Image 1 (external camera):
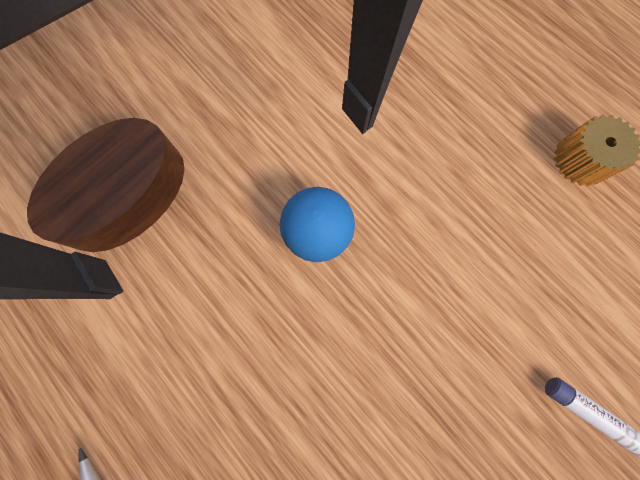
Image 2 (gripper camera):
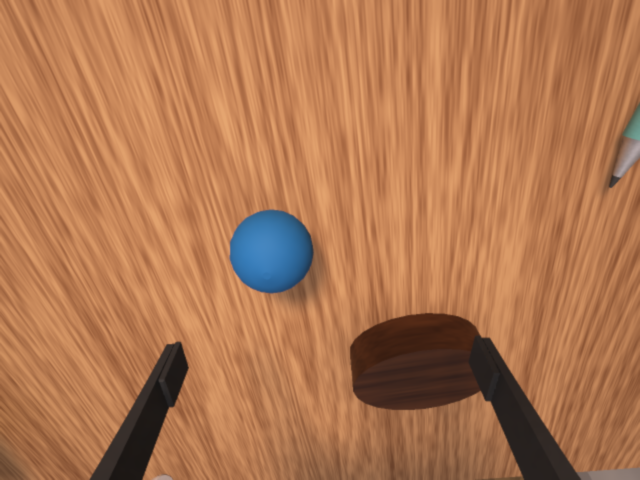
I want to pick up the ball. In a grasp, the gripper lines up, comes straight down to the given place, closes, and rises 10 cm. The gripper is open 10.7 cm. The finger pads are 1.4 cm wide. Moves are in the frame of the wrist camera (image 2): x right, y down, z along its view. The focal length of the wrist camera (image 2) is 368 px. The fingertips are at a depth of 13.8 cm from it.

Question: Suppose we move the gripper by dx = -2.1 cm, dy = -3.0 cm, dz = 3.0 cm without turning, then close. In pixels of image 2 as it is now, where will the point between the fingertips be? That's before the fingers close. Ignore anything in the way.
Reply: (280, 266)

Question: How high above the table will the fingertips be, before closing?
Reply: 2.2 cm

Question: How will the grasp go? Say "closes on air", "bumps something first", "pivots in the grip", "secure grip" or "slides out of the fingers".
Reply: secure grip

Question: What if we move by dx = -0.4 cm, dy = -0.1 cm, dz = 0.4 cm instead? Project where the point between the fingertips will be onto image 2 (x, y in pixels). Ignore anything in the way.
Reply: (317, 346)

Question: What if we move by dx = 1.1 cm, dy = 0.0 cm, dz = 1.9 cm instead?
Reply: (351, 338)

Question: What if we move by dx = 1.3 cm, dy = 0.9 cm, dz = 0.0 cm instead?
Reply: (361, 374)

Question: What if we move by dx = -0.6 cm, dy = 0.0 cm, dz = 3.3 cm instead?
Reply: (313, 329)

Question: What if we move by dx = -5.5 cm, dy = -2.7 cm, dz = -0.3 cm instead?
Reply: (177, 280)

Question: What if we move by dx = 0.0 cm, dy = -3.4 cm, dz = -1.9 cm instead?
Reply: (328, 264)
